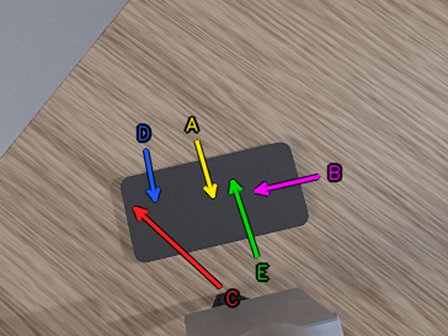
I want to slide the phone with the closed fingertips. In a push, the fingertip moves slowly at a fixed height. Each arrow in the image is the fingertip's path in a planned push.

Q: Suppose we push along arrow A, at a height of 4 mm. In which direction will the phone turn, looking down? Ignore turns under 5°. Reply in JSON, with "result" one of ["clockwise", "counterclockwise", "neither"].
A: {"result": "neither"}
